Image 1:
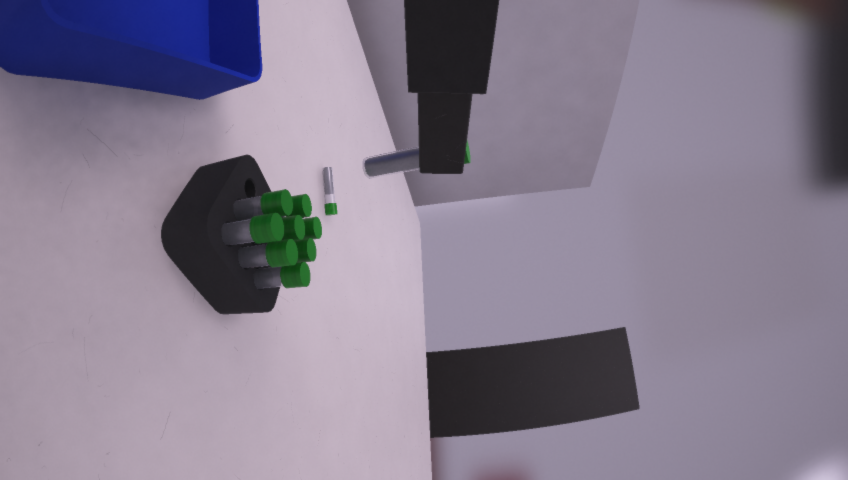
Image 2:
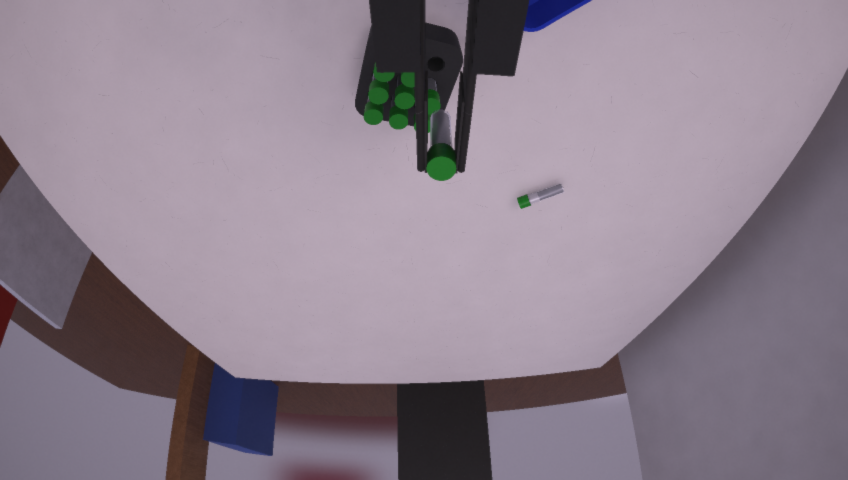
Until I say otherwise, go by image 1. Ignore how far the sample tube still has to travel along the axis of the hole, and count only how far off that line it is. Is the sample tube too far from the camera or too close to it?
Too close to the camera, by 2 mm.
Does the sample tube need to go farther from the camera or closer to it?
Farther from the camera, by 2 mm.
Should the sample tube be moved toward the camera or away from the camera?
away from the camera
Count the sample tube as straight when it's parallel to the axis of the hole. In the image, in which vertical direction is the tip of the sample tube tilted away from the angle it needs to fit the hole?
Down
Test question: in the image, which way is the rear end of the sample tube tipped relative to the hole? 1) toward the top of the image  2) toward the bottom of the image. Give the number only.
1
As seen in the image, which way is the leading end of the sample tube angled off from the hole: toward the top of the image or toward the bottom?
bottom
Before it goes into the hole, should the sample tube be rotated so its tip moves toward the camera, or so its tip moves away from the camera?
It should be rotated so its tip moves toward the camera.
